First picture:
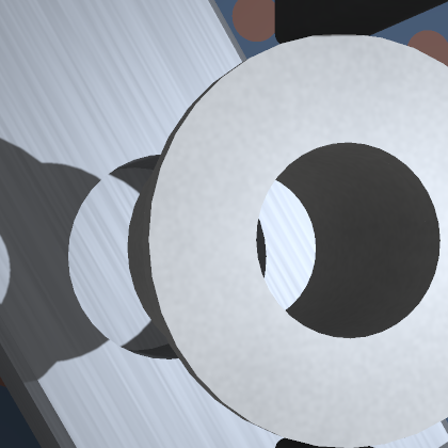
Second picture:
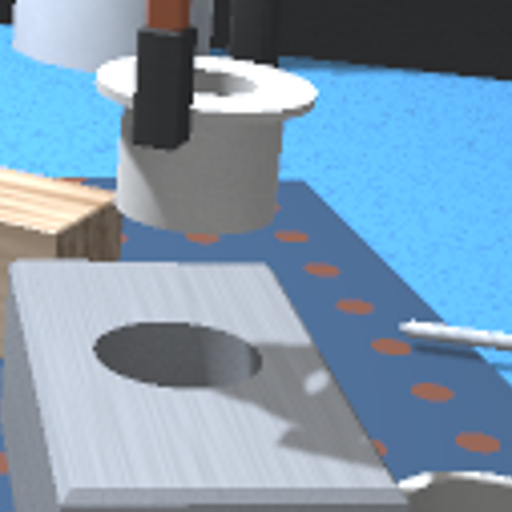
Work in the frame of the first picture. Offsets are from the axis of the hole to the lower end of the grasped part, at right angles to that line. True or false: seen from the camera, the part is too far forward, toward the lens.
True
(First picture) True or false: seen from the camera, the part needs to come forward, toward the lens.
False
